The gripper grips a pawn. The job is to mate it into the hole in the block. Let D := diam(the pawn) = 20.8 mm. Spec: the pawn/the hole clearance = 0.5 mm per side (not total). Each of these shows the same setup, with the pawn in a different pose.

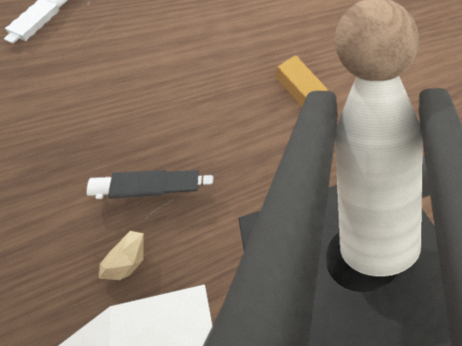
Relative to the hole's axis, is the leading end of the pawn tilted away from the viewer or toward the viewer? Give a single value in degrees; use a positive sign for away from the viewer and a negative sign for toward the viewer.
-11
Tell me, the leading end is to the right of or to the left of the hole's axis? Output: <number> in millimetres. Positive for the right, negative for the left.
4
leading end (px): (380, 246)

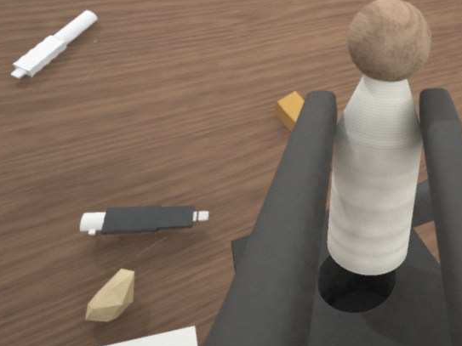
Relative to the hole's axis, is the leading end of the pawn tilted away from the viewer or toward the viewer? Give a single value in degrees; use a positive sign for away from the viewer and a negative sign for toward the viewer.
-3
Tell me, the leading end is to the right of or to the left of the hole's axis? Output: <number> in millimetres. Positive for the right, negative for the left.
3
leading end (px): (367, 244)

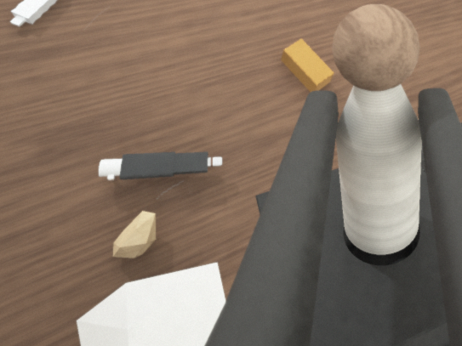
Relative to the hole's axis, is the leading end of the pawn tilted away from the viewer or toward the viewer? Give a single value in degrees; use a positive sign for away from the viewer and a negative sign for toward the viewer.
0
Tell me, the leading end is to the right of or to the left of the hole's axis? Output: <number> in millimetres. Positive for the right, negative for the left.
0
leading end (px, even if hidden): (381, 221)

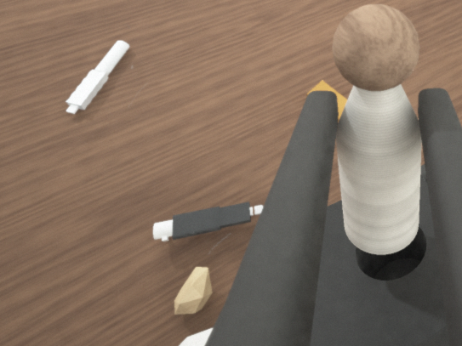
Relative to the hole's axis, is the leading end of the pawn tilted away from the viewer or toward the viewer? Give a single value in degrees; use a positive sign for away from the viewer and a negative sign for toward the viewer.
7
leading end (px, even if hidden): (381, 221)
